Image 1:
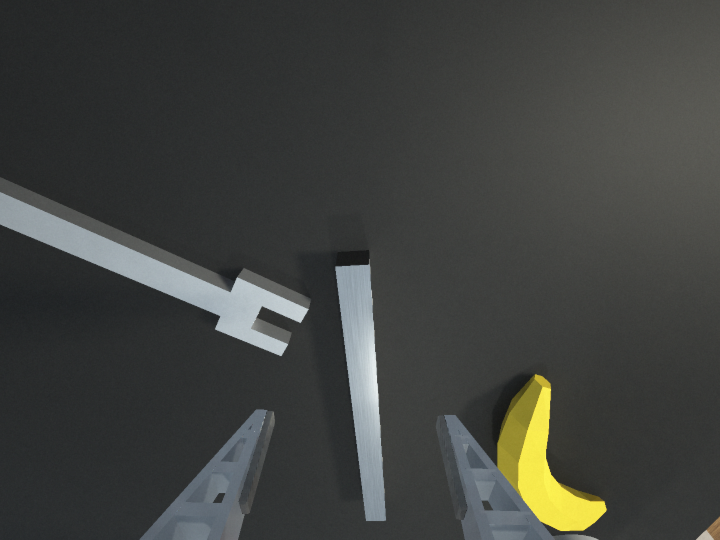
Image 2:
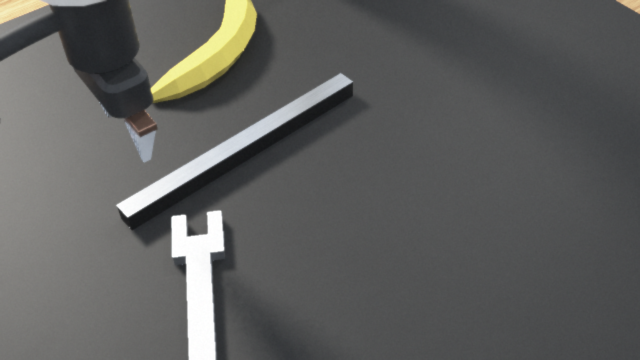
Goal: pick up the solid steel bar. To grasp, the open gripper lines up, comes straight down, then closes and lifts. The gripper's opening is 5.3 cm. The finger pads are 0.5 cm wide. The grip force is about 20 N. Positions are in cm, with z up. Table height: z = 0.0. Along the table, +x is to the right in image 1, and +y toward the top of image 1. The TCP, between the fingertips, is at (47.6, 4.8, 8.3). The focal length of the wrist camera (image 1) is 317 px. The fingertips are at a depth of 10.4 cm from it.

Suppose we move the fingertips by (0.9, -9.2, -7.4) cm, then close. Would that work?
Yes.
